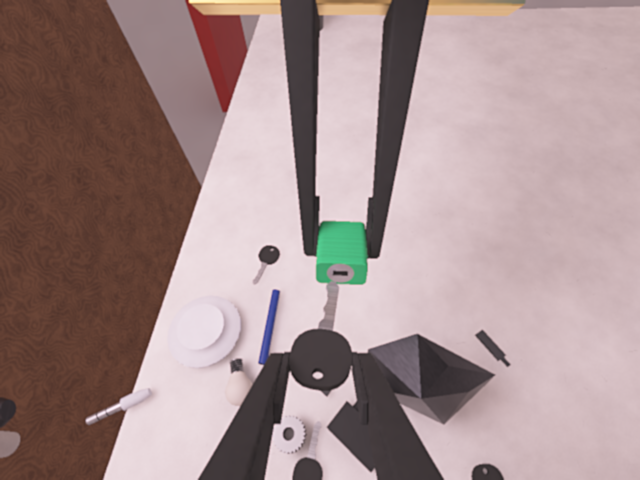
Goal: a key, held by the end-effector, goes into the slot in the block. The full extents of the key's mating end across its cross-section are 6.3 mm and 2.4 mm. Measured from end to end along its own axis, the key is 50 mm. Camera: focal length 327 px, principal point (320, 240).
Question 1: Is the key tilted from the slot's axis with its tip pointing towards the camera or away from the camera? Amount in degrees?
0°
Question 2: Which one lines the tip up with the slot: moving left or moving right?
Right
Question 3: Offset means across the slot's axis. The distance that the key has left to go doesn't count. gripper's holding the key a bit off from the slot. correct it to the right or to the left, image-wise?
to the right
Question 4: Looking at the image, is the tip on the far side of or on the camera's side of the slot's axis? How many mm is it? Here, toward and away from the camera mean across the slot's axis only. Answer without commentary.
Far side, 4.2 mm
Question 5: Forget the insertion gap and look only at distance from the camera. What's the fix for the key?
Move it toward the camera.
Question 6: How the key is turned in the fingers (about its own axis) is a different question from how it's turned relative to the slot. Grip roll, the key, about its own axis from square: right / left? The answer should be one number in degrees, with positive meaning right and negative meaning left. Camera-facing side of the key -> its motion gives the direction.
0
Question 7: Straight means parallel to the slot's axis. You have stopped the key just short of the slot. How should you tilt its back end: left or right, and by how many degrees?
Right, 5°
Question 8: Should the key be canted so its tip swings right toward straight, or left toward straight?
Left
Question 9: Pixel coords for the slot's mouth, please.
(340, 273)
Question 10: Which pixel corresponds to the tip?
(333, 283)
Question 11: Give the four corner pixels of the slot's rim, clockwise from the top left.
(332, 270), (348, 271), (347, 275), (332, 275)
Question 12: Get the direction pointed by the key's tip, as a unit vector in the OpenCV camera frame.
[0.15, -0.64, 0.75]
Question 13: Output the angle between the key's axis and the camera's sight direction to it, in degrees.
48°
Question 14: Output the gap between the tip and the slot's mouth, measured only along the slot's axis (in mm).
2.5 mm
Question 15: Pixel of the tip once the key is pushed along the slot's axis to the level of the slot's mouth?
(333, 279)
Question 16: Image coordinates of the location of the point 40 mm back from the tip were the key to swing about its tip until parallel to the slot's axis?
(329, 363)
